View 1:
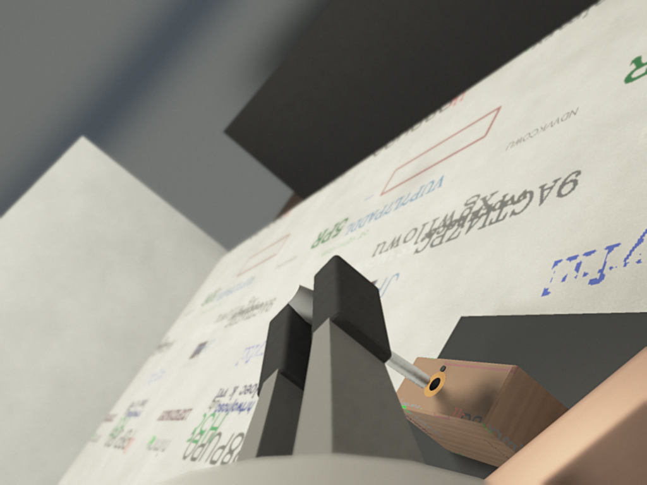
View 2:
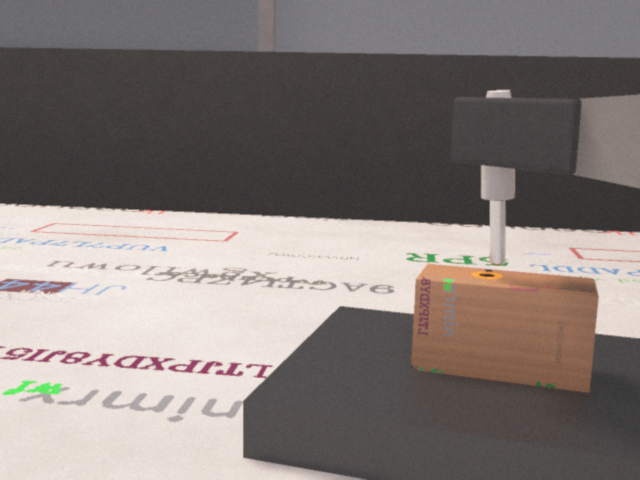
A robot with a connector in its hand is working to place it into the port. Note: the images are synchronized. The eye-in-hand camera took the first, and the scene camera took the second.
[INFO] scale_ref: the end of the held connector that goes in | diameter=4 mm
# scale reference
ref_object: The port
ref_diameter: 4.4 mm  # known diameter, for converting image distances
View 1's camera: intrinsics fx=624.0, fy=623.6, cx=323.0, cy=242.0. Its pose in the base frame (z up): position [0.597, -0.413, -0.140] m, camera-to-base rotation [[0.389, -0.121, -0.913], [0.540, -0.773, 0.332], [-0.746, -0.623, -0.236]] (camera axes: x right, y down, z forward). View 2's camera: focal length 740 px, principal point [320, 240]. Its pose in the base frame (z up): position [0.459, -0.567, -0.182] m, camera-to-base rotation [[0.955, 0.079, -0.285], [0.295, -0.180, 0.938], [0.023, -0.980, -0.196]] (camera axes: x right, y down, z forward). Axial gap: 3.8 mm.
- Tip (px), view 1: [426, 383]
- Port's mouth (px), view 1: [434, 384]
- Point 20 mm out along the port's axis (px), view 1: [382, 342]
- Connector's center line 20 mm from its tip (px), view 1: [369, 344]
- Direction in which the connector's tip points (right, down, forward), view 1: [0.80, 0.56, 0.21]
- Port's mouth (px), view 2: [487, 275]
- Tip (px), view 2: [497, 263]
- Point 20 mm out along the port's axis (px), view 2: [492, 201]
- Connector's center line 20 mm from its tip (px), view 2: [497, 189]
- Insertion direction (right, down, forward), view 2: [-0.02, 0.98, 0.20]
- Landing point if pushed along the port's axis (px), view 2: [496, 277]
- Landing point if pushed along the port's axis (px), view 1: [436, 390]
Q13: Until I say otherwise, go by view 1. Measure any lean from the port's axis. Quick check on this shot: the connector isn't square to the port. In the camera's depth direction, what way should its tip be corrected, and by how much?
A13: Away from the camera, 2.0°
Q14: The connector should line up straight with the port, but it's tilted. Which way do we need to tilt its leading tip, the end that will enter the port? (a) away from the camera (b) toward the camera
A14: a
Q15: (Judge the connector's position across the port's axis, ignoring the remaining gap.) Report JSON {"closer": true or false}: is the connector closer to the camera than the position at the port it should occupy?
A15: {"closer": true}
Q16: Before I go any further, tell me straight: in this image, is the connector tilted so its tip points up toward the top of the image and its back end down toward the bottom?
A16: Yes
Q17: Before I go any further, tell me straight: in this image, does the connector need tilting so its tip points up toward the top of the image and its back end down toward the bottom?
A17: No
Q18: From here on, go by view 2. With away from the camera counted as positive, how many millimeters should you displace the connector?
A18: 2 mm
